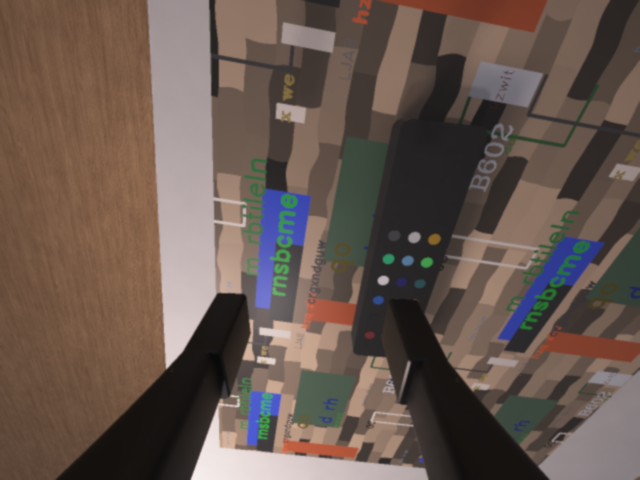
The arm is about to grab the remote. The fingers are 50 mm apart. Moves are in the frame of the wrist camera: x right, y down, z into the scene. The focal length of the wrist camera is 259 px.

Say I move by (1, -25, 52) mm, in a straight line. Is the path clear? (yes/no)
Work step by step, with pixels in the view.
Path of the gripper's tip: (316, 317) to (319, 245)
Height above the table: 83 mm to 25 mm
Nothing is in the way.
Answer: yes

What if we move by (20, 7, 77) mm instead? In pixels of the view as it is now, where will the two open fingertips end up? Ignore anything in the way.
(311, 291) and (386, 294)

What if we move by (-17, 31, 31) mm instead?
(232, 359) and (334, 363)
